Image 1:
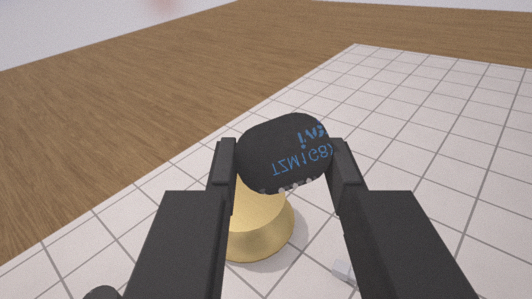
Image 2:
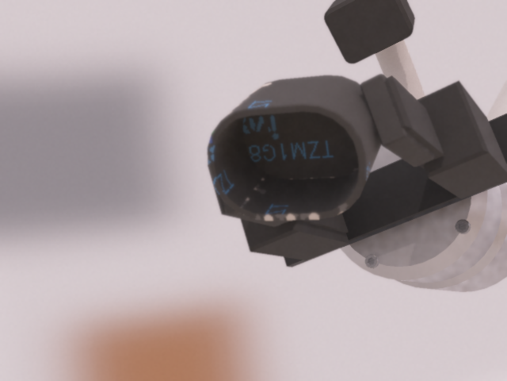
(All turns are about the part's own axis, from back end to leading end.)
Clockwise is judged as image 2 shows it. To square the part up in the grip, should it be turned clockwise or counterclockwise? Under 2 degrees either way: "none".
Counterclockwise
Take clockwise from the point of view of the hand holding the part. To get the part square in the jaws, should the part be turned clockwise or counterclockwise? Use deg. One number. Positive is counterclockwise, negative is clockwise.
-20
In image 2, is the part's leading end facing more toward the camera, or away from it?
Toward
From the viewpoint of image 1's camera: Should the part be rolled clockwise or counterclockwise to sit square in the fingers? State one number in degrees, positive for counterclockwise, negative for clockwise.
-20
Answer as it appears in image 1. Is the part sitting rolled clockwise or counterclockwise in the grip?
Counterclockwise
